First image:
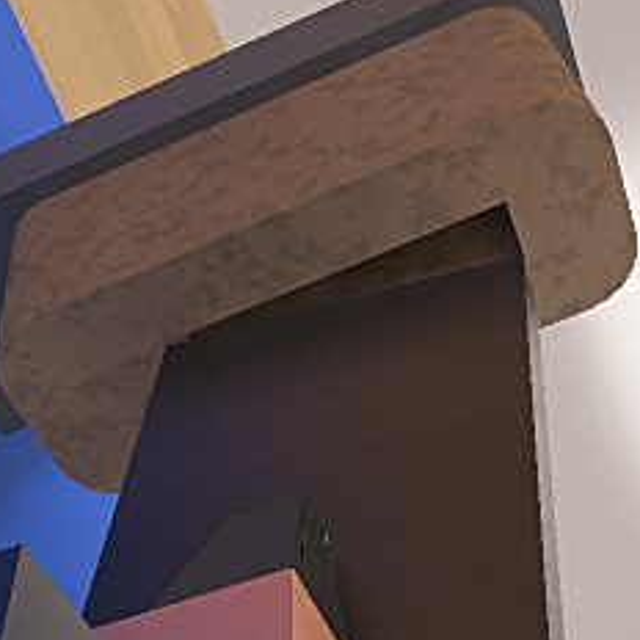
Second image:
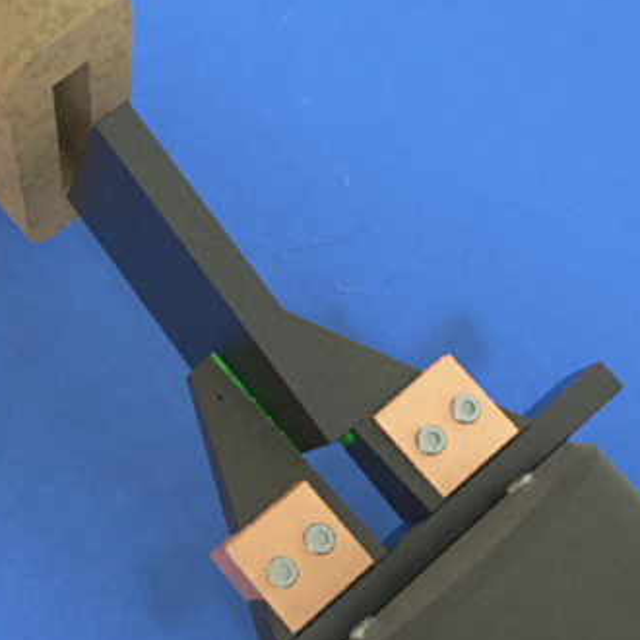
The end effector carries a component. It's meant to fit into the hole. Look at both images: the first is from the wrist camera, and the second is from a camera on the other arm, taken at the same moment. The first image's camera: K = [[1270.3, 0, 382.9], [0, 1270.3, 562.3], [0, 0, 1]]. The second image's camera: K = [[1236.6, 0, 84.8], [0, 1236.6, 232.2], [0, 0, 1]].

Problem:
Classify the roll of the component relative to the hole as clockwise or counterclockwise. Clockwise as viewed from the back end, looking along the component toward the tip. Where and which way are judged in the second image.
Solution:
clockwise
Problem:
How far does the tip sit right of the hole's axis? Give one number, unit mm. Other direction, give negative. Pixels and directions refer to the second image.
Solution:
0
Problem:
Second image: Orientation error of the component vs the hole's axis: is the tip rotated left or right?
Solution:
right
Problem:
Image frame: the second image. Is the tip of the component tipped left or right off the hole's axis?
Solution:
right
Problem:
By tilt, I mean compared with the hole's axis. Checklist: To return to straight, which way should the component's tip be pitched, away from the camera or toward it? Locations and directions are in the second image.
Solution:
The tip should be pitched 9° away from the camera.
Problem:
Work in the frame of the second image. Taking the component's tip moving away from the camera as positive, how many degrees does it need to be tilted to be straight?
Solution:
9°
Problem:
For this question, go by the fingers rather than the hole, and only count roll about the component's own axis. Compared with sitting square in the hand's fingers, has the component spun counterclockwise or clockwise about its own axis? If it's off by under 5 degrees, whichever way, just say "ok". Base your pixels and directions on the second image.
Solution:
ok
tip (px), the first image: (348, 327)
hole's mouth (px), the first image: (343, 302)
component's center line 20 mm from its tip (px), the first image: (334, 438)
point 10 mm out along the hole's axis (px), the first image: (354, 350)
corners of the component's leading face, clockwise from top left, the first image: (166, 344), (522, 253), (537, 309), (191, 394)
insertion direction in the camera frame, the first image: [-0.14, -0.66, 0.74]
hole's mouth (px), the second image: (74, 129)
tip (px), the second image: (94, 152)
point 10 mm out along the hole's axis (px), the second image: (110, 168)
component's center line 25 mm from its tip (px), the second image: (177, 266)
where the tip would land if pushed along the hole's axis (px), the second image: (73, 130)
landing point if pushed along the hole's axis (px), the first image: (342, 300)
